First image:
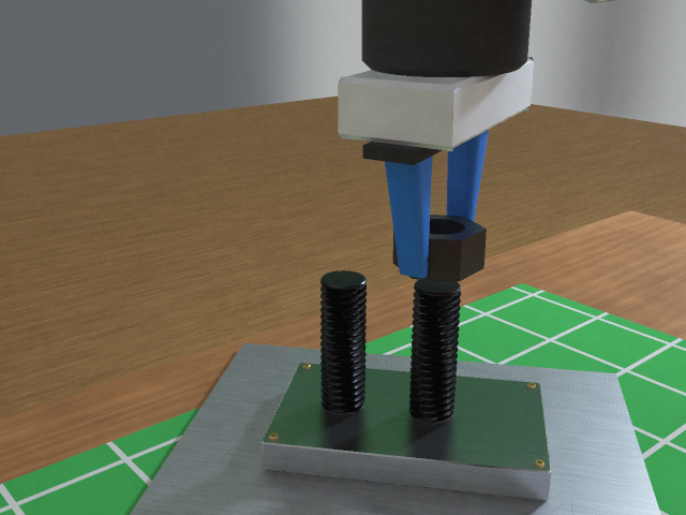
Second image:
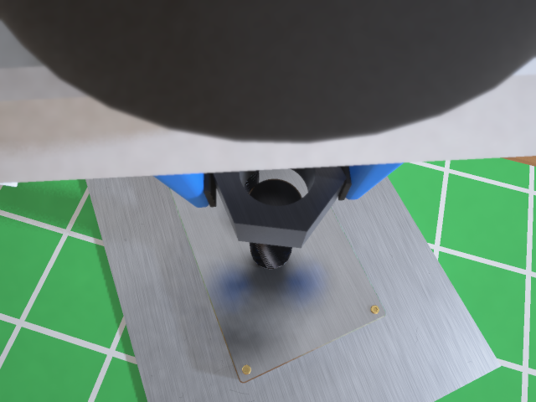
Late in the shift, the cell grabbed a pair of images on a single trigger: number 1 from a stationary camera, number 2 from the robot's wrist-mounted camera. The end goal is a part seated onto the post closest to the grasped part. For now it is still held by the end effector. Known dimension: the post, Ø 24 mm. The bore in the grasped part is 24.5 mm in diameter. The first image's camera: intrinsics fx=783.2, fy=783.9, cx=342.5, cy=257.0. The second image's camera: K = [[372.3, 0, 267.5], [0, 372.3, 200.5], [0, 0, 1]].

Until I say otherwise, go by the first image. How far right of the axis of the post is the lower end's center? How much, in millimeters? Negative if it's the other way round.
0

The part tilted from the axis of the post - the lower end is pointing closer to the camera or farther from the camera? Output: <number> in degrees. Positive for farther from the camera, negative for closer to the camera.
0

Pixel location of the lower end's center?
(437, 266)

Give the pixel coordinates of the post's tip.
(437, 284)

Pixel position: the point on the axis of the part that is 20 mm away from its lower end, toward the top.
(439, 227)

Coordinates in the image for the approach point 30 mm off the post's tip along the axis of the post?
(440, 226)

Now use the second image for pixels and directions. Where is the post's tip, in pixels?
(274, 204)

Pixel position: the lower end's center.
(275, 194)

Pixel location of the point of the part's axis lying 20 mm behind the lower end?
(277, 171)

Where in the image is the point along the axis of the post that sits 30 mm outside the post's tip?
(277, 171)

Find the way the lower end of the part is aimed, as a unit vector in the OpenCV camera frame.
[-0.01, 0.37, 0.93]

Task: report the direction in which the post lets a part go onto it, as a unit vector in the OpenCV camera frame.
[-0.02, 0.36, 0.93]

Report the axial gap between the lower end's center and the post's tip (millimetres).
10 mm

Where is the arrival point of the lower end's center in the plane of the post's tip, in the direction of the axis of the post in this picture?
(274, 204)

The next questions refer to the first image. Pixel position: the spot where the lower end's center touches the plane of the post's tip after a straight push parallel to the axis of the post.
(437, 284)

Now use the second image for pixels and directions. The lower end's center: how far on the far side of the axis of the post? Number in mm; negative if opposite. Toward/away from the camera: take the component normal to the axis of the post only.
0

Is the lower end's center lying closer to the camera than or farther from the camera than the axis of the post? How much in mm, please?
0 mm
